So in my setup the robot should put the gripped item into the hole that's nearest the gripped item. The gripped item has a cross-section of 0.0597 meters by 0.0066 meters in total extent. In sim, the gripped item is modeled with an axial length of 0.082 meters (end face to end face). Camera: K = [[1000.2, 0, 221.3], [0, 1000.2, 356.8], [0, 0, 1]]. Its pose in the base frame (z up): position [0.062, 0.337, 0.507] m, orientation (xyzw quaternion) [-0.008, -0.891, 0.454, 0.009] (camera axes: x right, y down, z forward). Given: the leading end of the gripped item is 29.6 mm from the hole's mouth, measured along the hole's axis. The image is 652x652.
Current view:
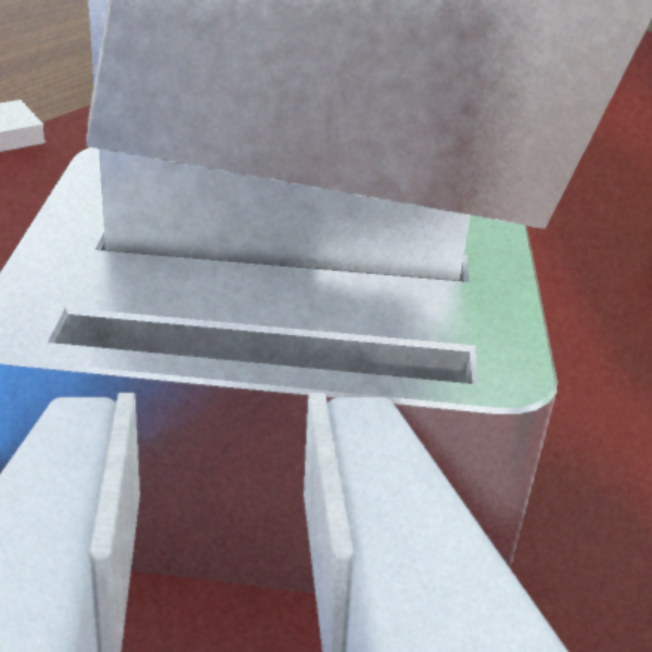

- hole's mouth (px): (261, 344)
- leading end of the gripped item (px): (322, 177)
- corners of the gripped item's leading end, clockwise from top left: (88, 122), (528, 203), (544, 229), (86, 147)
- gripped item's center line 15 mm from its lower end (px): (360, 65)
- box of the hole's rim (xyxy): [53, 310, 473, 381]
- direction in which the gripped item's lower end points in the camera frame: [-0.23, 0.77, 0.60]
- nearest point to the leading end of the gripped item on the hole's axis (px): (268, 158)
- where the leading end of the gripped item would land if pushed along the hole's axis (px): (308, 365)
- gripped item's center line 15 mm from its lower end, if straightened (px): (331, 60)
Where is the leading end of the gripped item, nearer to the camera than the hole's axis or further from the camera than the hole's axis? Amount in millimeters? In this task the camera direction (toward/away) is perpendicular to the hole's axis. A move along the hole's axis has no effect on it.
5 mm nearer
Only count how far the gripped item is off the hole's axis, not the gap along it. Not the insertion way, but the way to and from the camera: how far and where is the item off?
5 mm too close to the camera
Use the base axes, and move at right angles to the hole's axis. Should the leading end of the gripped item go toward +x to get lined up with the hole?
yes
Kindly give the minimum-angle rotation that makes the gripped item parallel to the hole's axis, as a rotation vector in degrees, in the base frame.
[2, 13, 0]
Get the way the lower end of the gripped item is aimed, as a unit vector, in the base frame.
[0.22, -0.04, -0.97]
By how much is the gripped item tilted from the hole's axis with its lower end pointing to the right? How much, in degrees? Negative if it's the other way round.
-13
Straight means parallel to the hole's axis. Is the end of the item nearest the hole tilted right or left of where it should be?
left
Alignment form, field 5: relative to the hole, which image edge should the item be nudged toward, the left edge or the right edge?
Left edge
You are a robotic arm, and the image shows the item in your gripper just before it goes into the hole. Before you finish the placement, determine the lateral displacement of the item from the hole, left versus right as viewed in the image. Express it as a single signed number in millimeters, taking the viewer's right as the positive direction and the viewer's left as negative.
+7 mm
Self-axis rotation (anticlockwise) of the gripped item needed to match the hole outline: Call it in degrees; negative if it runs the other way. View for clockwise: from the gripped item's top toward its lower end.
-13
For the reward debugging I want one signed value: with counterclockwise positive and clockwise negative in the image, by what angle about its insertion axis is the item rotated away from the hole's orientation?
13°
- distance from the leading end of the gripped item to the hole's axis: 8 mm
